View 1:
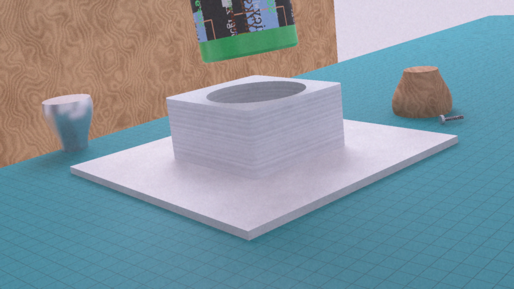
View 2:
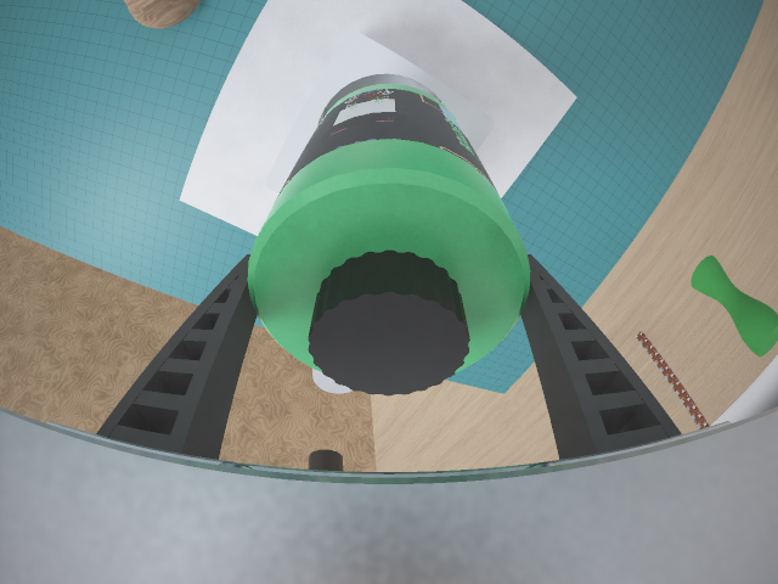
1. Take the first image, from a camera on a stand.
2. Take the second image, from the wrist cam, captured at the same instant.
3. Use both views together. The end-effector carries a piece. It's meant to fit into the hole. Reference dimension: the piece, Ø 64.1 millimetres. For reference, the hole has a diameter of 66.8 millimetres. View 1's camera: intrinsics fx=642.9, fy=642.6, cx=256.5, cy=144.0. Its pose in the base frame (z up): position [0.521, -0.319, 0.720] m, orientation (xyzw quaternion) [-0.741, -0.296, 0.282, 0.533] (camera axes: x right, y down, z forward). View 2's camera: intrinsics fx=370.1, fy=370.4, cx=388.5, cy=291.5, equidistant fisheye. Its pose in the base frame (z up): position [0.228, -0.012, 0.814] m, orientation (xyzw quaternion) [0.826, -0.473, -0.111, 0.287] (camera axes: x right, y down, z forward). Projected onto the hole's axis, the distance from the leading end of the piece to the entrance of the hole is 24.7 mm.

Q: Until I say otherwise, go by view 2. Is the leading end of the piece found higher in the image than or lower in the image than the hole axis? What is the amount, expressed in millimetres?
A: Lower, 1.2 mm
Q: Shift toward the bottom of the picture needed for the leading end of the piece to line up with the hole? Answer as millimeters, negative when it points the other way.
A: -1.2
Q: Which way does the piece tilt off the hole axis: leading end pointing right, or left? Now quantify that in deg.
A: Right, 5.0°
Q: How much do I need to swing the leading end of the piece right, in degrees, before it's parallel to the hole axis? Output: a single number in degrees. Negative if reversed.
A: -5.0
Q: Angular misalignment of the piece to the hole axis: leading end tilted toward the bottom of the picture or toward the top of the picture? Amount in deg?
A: Up, 6.5°
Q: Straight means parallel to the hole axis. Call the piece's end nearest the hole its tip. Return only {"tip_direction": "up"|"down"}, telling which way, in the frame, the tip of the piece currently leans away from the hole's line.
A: {"tip_direction": "up"}
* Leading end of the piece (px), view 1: (250, 54)
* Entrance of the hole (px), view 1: (256, 91)
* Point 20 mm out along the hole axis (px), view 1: (253, 61)
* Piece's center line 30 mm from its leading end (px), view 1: (242, 8)
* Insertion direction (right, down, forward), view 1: [0.10, 0.96, 0.27]
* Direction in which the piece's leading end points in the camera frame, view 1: [0.19, 0.97, 0.16]
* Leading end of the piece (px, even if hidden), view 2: (388, 157)
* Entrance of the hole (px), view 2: (385, 142)
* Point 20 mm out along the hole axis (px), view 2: (389, 151)
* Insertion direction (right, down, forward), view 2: [-0.09, -0.58, 0.81]
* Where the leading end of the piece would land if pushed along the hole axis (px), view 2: (384, 144)
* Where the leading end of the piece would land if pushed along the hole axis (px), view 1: (254, 91)
